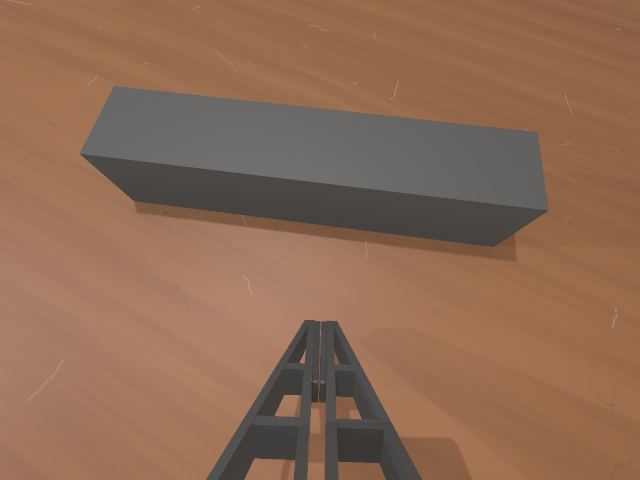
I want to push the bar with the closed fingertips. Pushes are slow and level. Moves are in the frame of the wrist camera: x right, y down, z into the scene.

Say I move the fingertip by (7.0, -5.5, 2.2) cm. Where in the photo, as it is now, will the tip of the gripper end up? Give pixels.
(519, 154)

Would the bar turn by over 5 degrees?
Yes.
